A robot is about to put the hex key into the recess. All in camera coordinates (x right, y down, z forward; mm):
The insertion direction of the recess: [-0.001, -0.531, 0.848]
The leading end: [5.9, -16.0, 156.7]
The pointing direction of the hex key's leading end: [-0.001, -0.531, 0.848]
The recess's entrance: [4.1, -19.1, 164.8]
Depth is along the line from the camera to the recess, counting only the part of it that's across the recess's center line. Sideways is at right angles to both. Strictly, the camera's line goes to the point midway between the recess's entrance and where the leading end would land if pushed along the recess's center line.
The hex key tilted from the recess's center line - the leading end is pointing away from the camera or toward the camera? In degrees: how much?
0°
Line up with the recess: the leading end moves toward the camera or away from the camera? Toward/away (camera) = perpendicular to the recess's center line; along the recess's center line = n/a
Away
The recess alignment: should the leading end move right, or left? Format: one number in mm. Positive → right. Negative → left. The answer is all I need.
-1.8
